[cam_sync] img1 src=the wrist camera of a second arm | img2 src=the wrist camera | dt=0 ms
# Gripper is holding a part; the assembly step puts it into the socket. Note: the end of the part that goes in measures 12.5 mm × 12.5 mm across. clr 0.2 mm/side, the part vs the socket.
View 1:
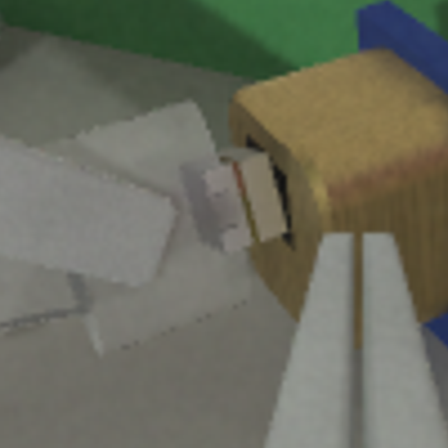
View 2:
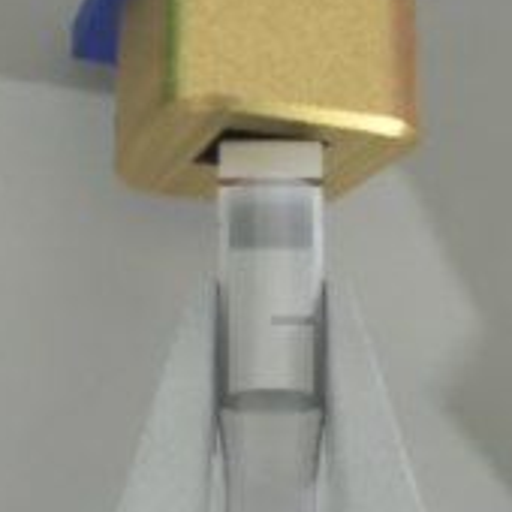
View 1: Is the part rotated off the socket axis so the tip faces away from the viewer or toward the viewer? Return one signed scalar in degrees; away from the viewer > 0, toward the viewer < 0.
0

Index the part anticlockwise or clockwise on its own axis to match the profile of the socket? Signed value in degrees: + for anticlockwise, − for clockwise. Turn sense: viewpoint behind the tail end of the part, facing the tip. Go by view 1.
-22

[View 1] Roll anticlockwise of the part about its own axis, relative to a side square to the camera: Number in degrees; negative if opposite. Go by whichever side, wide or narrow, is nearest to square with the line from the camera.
-13

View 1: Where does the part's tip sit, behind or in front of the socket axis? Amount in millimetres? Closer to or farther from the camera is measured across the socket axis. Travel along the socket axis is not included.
In front, 1.8 mm

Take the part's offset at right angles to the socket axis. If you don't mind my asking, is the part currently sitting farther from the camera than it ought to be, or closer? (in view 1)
closer

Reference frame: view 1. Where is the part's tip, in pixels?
x=263, y=187

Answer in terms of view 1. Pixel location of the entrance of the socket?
x=269, y=192

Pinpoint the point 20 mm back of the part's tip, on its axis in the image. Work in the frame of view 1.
x=140, y=229

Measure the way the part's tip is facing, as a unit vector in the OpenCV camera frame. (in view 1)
[0.88, -0.32, 0.36]

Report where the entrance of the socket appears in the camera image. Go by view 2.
x=259, y=152

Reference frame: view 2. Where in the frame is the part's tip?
x=270, y=158

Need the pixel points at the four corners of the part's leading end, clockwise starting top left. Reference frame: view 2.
x=222, y=142, x=319, y=142, x=315, y=172, x=226, y=172

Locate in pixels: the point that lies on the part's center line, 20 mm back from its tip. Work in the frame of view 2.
x=270, y=312

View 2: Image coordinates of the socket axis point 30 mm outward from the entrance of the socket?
x=258, y=385

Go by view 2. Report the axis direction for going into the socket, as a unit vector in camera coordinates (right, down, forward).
[0.00, -0.97, 0.22]

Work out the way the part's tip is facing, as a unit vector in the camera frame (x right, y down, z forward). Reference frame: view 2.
[0.00, -0.97, 0.22]

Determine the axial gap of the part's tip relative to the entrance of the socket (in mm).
1.2 mm

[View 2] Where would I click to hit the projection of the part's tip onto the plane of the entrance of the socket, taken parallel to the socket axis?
x=270, y=149

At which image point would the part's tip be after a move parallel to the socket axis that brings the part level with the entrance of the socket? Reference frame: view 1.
x=271, y=185
